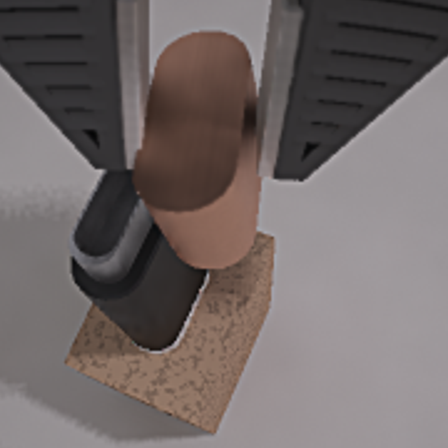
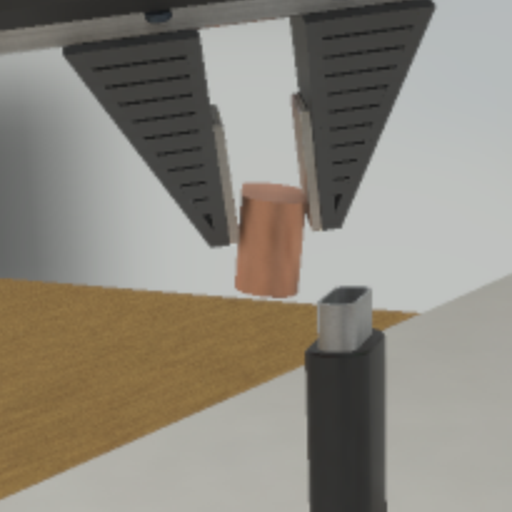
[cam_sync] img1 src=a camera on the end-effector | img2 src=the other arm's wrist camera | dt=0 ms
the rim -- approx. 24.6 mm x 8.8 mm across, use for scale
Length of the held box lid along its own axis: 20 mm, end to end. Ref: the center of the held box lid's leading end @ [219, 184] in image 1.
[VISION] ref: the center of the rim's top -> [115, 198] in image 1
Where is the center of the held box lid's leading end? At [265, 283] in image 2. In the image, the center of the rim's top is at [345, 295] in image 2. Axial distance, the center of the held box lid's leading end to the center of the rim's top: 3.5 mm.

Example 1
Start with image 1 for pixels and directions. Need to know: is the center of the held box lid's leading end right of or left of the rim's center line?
right
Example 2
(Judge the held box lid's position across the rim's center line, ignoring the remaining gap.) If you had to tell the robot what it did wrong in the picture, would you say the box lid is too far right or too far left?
I'd say it's too far right.
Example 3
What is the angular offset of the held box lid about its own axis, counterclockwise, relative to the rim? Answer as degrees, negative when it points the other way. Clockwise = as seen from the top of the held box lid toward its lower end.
16
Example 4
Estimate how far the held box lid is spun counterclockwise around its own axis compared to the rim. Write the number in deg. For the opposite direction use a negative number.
16
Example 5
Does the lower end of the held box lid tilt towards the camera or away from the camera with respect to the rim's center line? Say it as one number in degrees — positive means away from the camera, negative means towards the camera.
-5
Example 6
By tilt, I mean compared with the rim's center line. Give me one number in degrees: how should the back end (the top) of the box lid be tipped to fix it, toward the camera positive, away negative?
+5°
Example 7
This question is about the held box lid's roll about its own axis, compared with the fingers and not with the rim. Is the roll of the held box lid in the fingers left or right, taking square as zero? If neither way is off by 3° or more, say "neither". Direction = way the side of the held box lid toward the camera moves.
left
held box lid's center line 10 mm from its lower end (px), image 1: [207, 151]
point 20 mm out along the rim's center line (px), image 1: [83, 138]
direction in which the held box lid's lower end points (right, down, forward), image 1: [0.20, 0.34, 0.92]
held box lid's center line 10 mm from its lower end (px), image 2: [269, 237]
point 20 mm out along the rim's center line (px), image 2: [343, 204]
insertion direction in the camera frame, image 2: [0.01, 0.94, 0.33]
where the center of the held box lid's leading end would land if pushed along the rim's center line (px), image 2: [266, 299]
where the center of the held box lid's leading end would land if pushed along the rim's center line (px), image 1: [221, 193]
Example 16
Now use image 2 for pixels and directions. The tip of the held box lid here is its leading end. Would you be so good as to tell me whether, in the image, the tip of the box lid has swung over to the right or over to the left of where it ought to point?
It has swung 7° over to the left.
